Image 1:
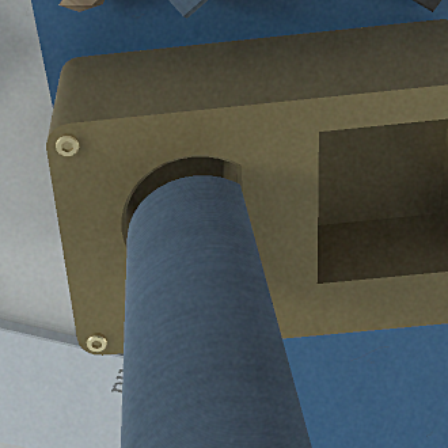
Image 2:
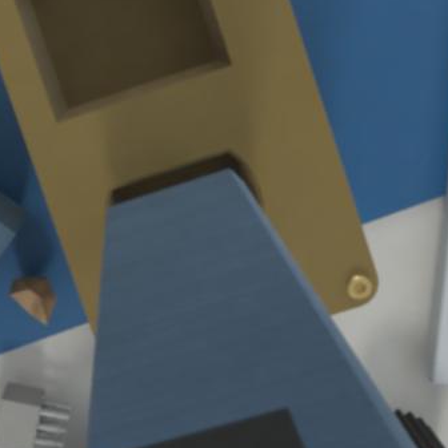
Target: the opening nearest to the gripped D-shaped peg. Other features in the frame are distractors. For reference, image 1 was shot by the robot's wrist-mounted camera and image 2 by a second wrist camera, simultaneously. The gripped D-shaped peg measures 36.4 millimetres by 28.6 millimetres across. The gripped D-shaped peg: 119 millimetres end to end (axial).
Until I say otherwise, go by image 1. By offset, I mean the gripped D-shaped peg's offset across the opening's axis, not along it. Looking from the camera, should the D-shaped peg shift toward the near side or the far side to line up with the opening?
Far side

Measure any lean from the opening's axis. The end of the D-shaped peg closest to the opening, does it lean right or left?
It leans right.
